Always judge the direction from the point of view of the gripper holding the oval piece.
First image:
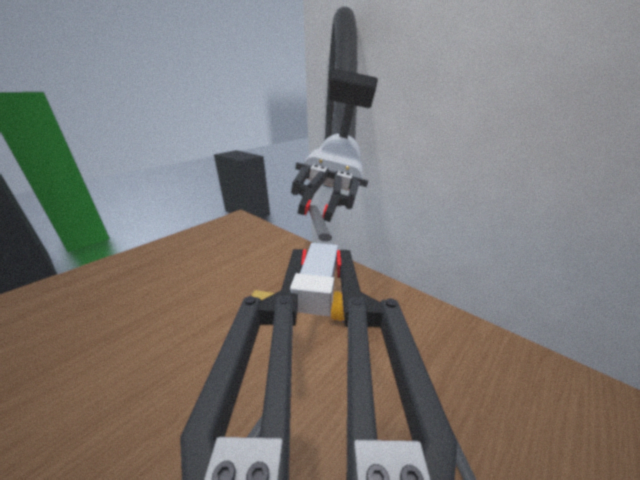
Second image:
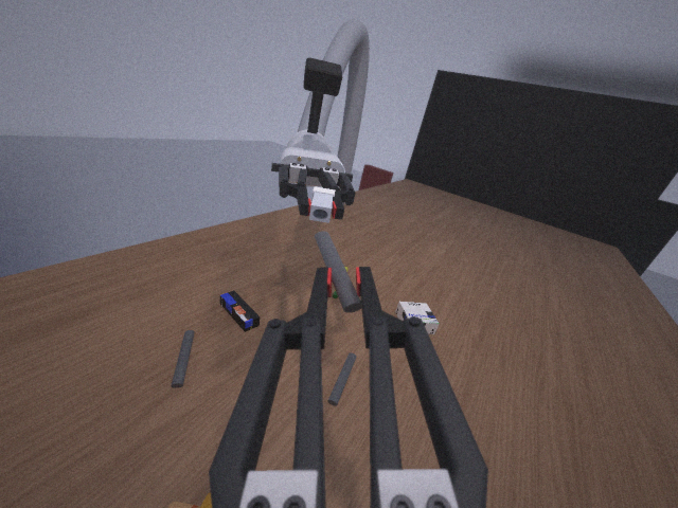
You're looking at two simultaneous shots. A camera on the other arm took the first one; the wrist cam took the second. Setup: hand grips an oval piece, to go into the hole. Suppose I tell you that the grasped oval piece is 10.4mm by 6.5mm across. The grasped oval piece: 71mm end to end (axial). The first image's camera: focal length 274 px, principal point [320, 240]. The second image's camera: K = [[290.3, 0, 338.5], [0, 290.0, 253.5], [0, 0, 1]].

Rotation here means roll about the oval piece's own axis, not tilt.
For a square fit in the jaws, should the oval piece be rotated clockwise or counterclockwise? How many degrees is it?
1° counterclockwise
